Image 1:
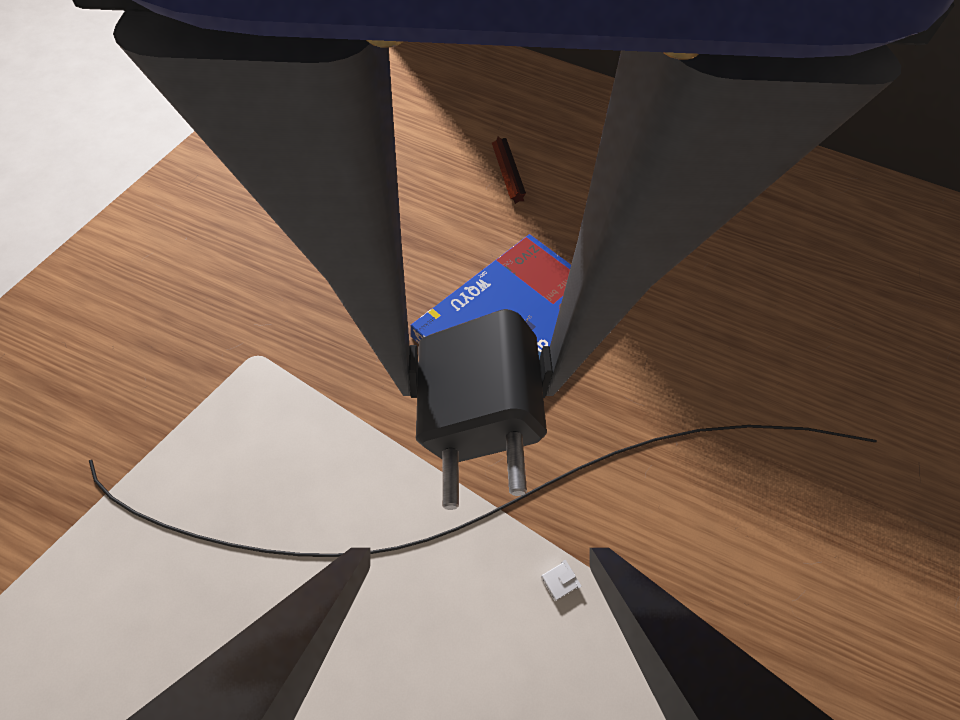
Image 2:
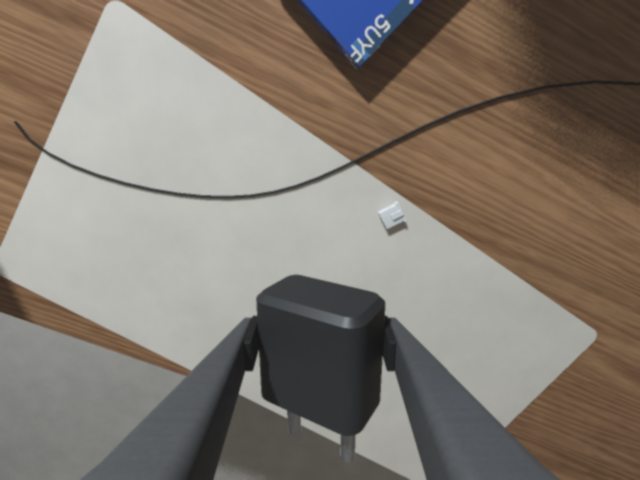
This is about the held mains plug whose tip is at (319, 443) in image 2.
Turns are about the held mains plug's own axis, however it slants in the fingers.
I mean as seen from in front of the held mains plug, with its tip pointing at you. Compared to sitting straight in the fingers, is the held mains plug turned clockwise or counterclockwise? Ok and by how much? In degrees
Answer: counterclockwise, 31 deg

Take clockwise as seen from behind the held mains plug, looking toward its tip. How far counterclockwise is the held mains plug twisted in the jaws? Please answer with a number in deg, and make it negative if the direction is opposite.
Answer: -31

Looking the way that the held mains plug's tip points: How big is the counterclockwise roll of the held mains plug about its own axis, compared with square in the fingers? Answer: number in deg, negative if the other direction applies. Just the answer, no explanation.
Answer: -31
